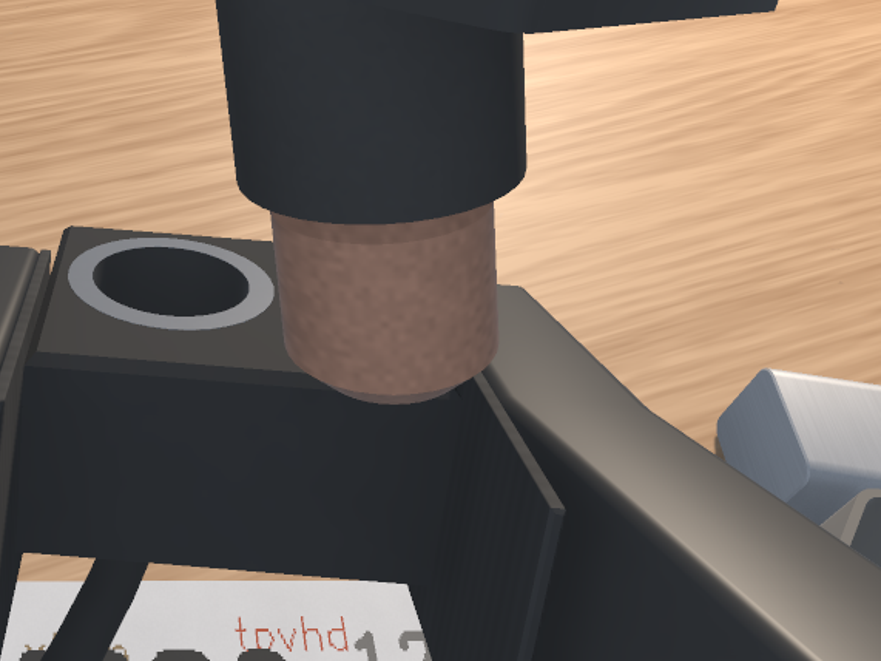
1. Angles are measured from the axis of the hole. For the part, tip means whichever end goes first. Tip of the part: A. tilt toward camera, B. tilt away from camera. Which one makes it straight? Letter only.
A

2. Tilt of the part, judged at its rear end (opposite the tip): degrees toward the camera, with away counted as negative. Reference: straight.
3°

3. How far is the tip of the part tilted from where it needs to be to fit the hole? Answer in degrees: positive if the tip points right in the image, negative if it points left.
+12°

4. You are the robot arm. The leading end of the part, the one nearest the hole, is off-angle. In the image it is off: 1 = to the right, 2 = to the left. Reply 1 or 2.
1

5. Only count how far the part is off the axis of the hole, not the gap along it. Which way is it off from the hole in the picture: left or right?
Right

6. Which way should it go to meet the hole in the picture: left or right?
Left

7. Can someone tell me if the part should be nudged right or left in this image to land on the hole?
It should be nudged left.

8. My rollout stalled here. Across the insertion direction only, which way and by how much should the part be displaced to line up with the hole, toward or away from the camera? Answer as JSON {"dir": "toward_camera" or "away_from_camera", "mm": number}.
{"dir": "away_from_camera", "mm": 19.2}

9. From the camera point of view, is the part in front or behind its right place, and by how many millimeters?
In front, 19.2 mm

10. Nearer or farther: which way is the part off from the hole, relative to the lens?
Nearer
